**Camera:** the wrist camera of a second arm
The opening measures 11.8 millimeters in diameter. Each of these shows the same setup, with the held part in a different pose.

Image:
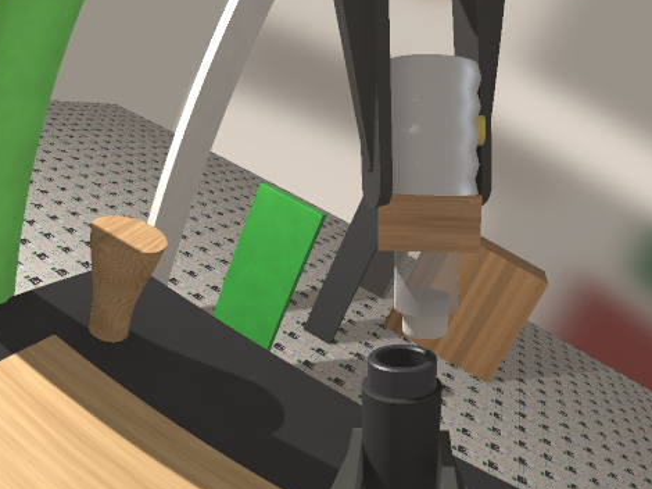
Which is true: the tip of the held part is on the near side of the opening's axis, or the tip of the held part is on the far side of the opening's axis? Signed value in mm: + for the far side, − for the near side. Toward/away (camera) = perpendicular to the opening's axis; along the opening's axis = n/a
1.8
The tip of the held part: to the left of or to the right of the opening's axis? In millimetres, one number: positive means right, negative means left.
5.0
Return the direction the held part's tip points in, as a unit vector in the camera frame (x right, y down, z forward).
[-0.02, 0.96, 0.27]

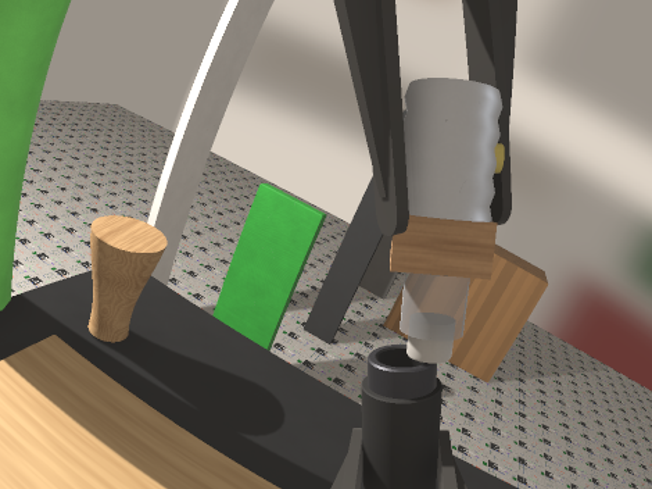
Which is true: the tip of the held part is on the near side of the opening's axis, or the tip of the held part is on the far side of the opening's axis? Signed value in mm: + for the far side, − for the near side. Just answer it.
-0.5
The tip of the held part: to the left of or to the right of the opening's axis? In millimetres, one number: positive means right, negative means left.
6.0
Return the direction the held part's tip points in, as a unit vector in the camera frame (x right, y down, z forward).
[-0.09, 0.97, 0.22]

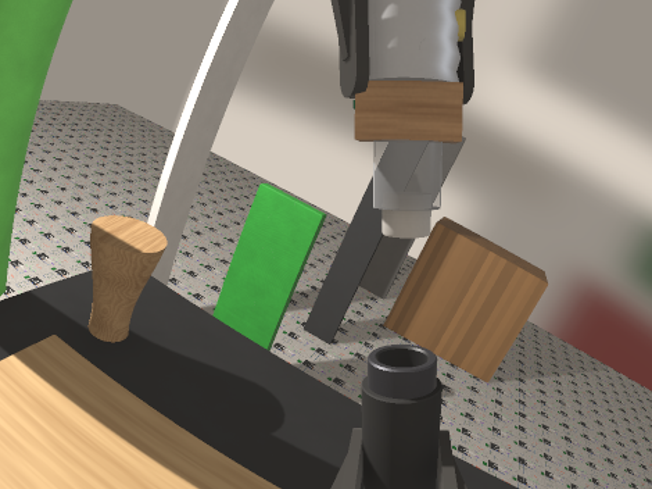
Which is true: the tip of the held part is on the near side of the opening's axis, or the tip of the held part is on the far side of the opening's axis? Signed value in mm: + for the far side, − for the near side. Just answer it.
-0.5
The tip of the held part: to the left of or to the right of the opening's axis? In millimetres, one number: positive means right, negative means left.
0.3
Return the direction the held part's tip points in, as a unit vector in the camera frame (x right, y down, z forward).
[-0.02, 0.96, 0.27]

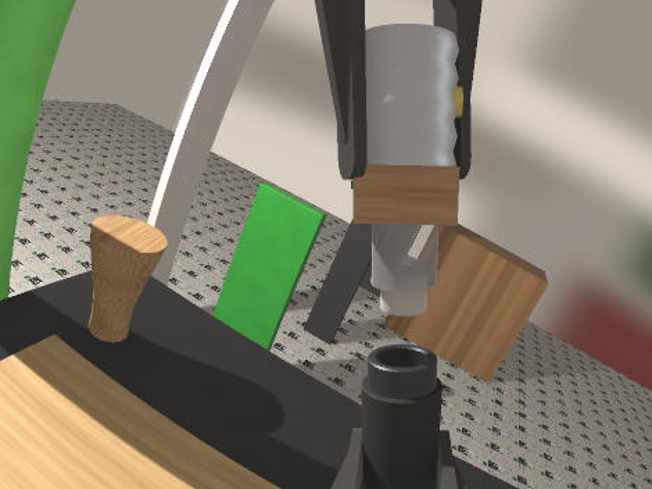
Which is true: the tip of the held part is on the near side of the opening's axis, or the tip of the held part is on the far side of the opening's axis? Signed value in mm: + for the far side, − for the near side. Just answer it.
0.0
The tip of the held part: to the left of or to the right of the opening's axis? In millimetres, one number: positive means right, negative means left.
0.0
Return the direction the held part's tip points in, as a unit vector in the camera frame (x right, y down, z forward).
[-0.02, 0.96, 0.27]

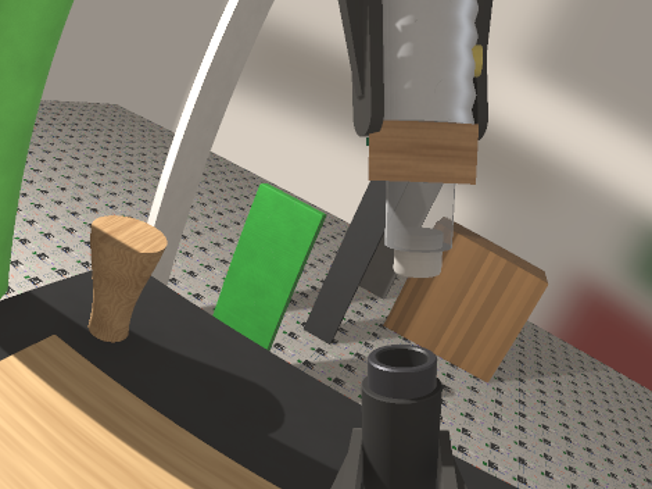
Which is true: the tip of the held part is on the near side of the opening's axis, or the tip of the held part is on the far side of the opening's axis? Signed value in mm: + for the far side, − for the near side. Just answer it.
-0.9
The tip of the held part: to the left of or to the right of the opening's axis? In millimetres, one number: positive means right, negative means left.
2.8
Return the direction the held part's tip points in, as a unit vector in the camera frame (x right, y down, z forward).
[-0.03, 0.95, 0.30]

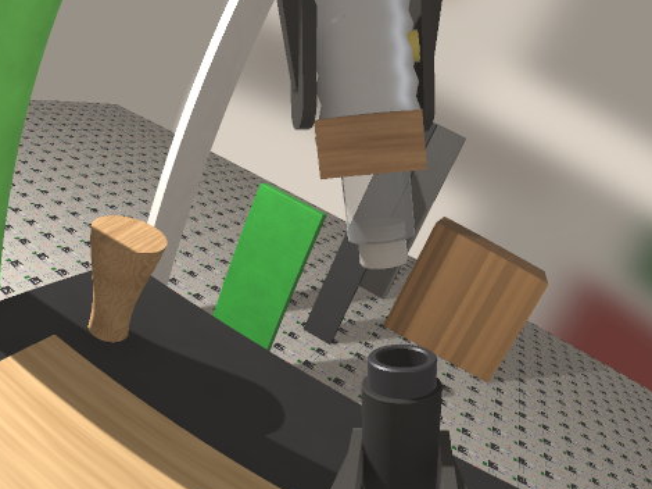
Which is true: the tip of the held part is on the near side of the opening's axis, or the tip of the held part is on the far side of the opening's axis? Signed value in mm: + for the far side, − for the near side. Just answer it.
0.2
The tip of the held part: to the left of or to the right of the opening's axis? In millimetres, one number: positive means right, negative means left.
-4.4
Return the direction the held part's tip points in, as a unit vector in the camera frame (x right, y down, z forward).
[0.09, 0.94, 0.32]

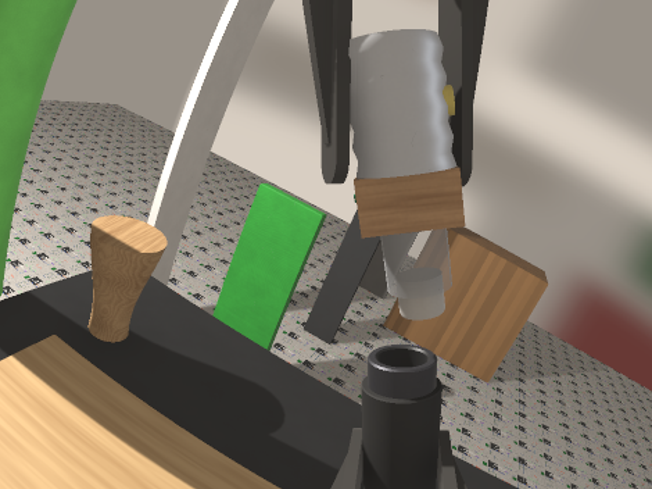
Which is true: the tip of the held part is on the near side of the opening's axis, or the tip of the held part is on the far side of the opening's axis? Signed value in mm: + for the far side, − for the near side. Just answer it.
1.5
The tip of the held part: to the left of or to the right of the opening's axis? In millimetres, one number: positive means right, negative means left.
4.3
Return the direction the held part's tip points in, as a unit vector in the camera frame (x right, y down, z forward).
[0.12, 0.94, 0.33]
